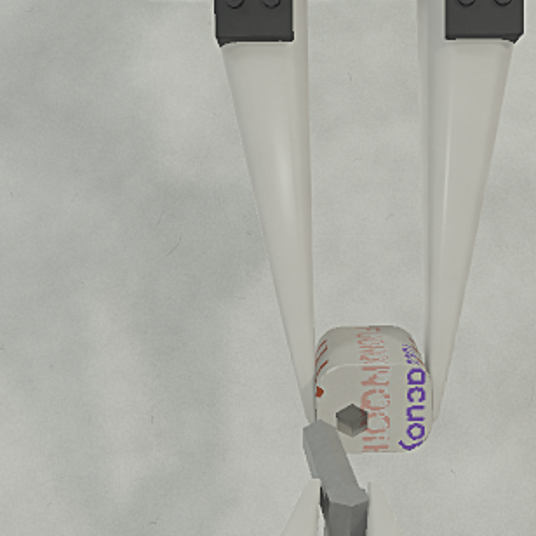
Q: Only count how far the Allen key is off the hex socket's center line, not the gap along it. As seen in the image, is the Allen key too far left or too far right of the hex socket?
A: Too far left
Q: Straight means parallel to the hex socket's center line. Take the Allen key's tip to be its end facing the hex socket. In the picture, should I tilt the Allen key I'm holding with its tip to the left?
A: No
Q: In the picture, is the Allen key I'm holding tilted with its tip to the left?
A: Yes
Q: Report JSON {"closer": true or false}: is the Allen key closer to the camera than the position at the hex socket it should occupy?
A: {"closer": true}
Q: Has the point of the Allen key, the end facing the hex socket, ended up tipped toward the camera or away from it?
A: Toward the camera
